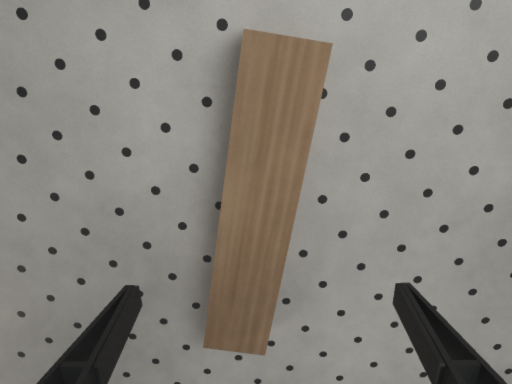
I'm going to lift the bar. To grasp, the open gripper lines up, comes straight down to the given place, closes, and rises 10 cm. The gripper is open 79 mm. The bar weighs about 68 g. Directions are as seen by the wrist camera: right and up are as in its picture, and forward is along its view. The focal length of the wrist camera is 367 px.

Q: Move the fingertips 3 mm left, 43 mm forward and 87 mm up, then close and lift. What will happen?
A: It's held firmly, and lifts cleanly.
